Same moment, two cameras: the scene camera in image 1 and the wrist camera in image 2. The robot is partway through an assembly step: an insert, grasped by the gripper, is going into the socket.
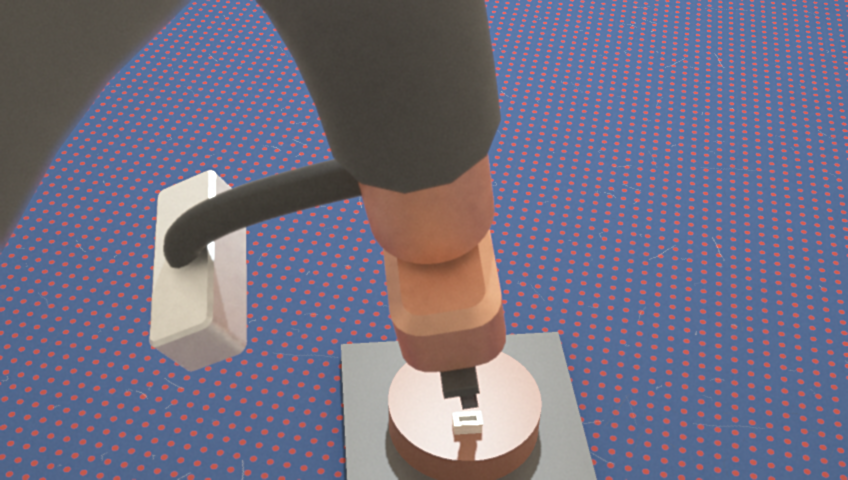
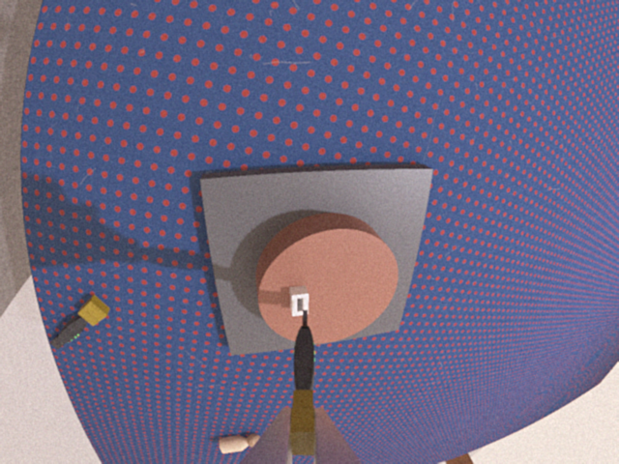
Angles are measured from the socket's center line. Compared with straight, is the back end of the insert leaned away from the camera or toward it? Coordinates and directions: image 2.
Toward the camera
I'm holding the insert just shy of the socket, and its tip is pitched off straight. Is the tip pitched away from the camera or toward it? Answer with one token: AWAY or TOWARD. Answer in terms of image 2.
AWAY
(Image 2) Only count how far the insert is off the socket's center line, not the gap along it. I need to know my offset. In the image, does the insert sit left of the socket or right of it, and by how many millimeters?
Right of it, 0.7 mm
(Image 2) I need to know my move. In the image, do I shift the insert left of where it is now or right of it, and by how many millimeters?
Left of it, 0.7 mm
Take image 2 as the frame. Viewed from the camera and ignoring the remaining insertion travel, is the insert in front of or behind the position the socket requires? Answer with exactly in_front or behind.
behind
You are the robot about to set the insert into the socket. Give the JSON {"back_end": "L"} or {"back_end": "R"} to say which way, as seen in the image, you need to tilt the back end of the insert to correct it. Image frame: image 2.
{"back_end": "R"}
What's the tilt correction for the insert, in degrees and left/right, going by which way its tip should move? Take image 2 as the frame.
10° left
